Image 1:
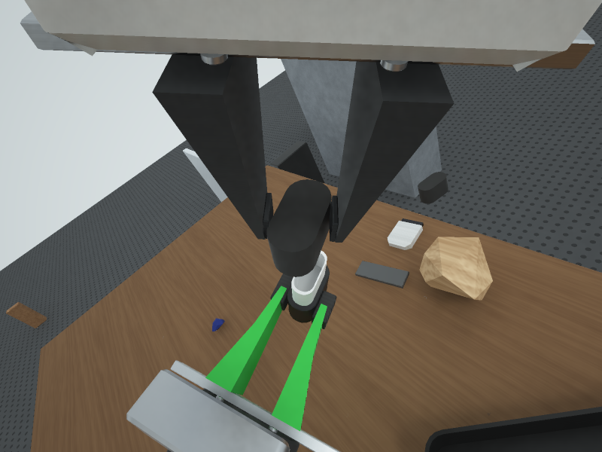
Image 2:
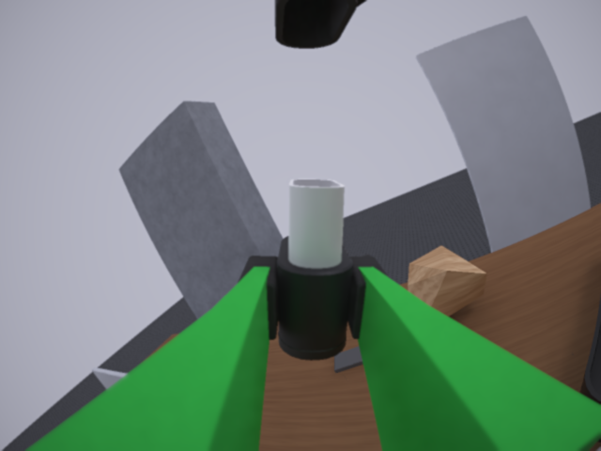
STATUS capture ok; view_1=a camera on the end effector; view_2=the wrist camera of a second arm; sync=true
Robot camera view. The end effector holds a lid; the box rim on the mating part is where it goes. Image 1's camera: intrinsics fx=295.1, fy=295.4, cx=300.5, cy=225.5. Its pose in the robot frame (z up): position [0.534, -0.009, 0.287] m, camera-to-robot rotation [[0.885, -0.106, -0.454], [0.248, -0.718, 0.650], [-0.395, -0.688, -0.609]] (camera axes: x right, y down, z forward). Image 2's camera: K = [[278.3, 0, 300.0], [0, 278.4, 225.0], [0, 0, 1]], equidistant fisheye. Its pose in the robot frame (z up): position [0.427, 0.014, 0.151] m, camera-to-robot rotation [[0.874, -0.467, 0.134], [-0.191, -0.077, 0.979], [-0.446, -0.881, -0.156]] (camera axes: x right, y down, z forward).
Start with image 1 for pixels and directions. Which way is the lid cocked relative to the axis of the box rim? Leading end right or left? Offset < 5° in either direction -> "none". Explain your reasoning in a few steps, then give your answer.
Leading end at [302, 241]
20 mm back along its center line: [300, 217]
If it were straight, that would be at [302, 218]
The difference has a component of 1.9 px left
At about 2.24 px/mm, that's 1.9 / 2.24 = 0.8 mm
Its back end leans asin(0.8 / 20) = 2° that way, so its leading end points right
=> none
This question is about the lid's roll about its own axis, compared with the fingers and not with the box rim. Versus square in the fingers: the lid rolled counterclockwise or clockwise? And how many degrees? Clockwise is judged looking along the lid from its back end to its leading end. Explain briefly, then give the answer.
Across its leading end, its midline runs from [282, 235] to [322, 247]
Square in the fingers, that would run from [281, 241] to [323, 241]
So it's rolled about 18° clockwise
=> 18° clockwise
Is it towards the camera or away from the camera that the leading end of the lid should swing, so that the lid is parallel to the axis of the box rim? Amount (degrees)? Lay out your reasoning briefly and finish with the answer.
If it were straight, the lid would be seen about 30° from end-on
It's seen about 32° from end-on
Its back end leans 32 - 30 = 2° away from the camera, so its leading end points towards the camera
=> 2° away
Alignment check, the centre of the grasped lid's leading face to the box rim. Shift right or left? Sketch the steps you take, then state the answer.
Leading end at [302, 241], box rim at [309, 270]
Gap along the axis ≈ 48.4 mm
Pushed straight on, it lands at [302, 279]
Its miss has a component of 7.1 px left
Scale that way ≈ 1.55 px/mm
Offset = 7.1 / 1.55 = 4.6 mm
=> right
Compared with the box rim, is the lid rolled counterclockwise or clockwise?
counterclockwise
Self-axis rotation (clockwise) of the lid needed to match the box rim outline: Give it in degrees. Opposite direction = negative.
+4
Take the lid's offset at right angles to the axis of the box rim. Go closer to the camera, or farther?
Farther.
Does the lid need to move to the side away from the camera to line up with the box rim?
Yes
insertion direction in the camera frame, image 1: [0.00, 0.55, 0.83]
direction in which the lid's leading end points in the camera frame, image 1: [0.04, 0.57, 0.82]
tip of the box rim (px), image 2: [314, 182]
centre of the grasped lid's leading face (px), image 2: [311, 24]
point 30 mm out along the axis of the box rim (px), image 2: [315, 87]
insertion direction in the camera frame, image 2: [-0.01, 0.97, 0.23]
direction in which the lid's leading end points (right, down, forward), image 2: [0.03, 0.97, 0.23]
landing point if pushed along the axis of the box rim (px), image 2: [310, 184]
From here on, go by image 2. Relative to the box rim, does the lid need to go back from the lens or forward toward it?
Back from the lens, 7.8 mm.
